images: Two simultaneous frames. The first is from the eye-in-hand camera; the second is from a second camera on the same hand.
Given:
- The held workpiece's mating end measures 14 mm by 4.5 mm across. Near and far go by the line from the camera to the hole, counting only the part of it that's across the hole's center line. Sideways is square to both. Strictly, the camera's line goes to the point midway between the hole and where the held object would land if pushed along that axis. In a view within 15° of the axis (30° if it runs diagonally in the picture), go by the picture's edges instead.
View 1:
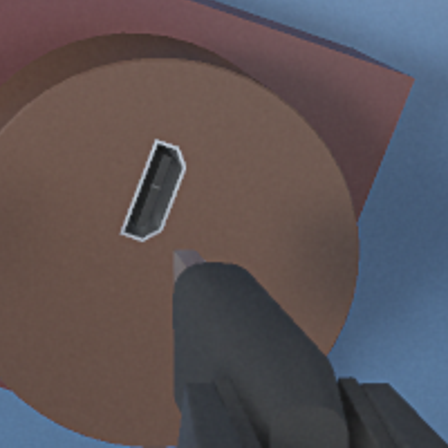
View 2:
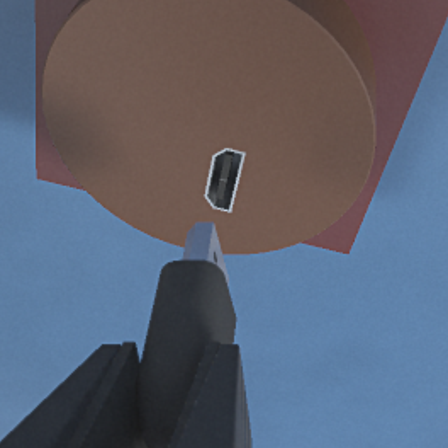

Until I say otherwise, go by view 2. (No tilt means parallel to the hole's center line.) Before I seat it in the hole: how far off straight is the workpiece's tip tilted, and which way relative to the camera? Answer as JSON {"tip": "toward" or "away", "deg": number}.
{"tip": "toward", "deg": 5}
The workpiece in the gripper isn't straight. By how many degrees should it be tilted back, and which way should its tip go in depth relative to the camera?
5°, tip away from the camera
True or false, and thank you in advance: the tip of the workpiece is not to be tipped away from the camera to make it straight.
False
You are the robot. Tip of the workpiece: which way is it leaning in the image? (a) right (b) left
b
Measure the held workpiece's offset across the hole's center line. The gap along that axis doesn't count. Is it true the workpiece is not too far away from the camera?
Yes
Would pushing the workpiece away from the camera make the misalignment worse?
No
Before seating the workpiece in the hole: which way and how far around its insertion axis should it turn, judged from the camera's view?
clockwise 19°
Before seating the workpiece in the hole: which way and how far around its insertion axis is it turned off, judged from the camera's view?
counterclockwise 19°
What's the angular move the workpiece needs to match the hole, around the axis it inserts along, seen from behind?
19 degrees clockwise
